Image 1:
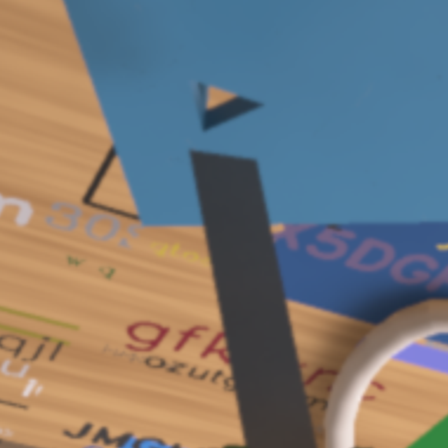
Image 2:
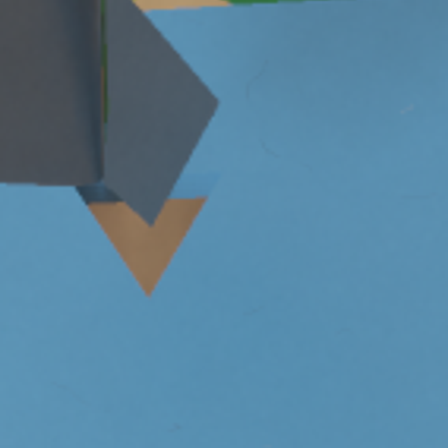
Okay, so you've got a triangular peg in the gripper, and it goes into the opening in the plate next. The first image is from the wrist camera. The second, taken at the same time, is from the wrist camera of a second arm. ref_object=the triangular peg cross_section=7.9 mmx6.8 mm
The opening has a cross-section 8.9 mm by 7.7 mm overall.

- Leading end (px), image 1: (214, 166)
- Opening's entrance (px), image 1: (219, 105)
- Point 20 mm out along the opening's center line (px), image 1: (205, 257)
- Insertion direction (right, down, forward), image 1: [0.02, -0.90, 0.44]
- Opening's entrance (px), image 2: (147, 216)
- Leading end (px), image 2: (150, 146)
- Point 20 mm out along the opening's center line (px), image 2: (86, 50)
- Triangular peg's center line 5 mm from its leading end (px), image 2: (129, 124)
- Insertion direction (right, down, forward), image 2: [0.03, 0.27, 0.96]
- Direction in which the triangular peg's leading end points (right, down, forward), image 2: [0.10, 0.05, 0.99]
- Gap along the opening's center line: 9.6 mm
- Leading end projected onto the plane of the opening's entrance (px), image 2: (177, 222)
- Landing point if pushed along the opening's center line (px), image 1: (220, 95)

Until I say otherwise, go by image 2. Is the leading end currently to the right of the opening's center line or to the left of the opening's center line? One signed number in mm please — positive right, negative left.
1.5

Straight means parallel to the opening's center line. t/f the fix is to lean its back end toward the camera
false

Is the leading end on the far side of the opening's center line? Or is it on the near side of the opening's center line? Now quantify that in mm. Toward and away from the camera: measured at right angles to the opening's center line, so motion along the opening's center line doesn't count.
1.0 mm to the near side

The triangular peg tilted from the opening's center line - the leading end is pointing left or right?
Right

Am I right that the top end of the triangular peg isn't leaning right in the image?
Yes
